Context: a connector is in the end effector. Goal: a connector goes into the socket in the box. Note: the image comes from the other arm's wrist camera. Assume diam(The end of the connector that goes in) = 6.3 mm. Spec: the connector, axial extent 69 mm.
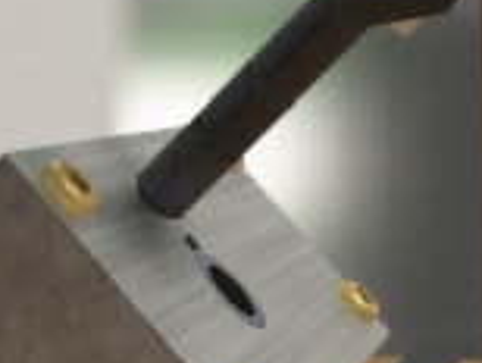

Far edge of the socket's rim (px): (236,283)
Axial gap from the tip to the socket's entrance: 0 mm
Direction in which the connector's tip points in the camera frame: [-0.68, 0.70, 0.21]

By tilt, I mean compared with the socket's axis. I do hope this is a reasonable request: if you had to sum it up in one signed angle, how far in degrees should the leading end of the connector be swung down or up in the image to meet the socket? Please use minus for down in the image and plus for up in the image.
+2°

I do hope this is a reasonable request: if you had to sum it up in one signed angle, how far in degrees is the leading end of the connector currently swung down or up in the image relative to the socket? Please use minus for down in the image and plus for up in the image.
-2°
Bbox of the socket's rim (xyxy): [207, 264, 254, 316]
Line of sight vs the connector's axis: 75°
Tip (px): (153,202)
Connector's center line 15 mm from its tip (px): (255,98)

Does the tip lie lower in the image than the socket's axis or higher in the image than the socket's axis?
Higher
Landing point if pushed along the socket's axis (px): (151,204)
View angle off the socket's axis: 74°
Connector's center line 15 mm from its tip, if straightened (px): (259,103)
